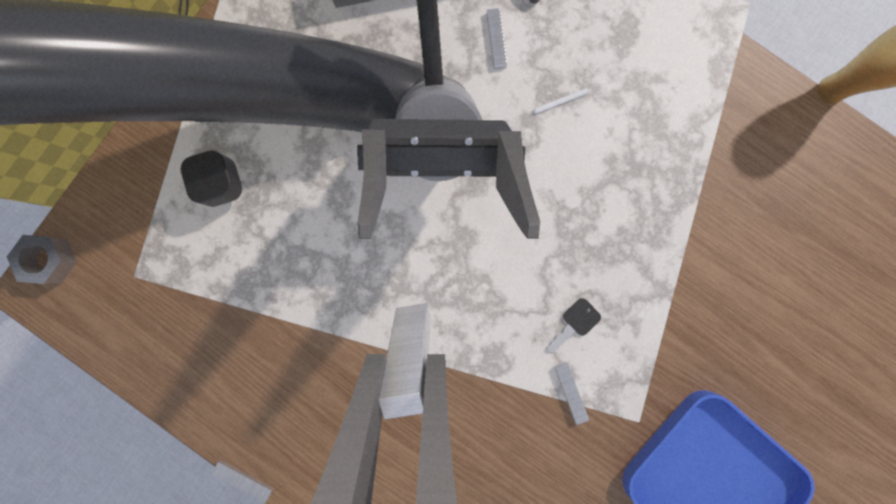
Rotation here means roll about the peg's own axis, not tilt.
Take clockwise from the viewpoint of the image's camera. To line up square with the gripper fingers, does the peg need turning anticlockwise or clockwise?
Clockwise
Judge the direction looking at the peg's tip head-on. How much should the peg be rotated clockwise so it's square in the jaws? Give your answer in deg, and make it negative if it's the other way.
-11
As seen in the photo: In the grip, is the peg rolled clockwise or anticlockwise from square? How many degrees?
Anticlockwise, 11 degrees
